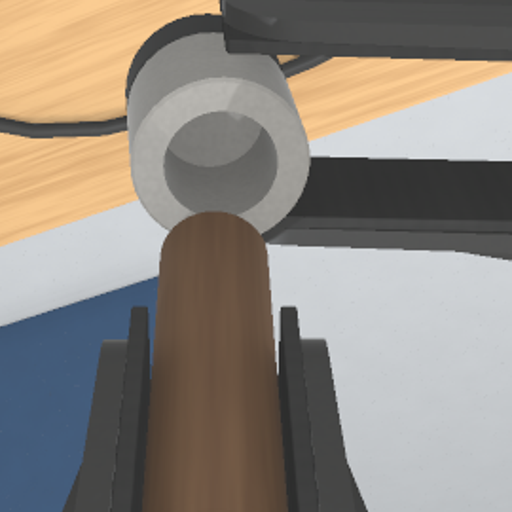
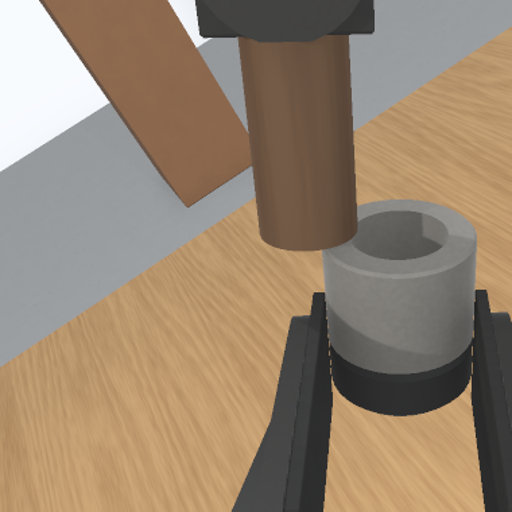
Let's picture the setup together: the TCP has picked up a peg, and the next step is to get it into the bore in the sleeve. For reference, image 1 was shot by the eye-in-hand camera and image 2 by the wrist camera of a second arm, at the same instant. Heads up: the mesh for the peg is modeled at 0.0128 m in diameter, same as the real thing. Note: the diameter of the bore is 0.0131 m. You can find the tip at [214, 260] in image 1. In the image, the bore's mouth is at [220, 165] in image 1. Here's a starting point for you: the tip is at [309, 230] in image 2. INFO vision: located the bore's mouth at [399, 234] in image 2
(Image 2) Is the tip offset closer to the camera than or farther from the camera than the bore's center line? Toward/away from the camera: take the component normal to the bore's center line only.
Farther
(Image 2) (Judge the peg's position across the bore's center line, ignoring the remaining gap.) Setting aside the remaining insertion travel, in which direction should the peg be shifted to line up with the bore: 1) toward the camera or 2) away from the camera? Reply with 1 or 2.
1
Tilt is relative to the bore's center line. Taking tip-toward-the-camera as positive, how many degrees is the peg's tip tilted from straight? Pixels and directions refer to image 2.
5 degrees
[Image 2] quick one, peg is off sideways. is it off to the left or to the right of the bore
to the left
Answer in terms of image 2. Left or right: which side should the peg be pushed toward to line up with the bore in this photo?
right
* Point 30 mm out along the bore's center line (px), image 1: [248, 297]
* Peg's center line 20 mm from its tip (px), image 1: [214, 350]
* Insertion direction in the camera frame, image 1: [-0.09, -0.56, 0.83]
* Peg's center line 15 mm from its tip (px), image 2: [300, 117]
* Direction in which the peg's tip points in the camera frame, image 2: [0.01, 0.84, 0.54]
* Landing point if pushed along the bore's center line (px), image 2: [309, 234]
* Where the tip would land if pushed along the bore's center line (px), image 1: [213, 257]
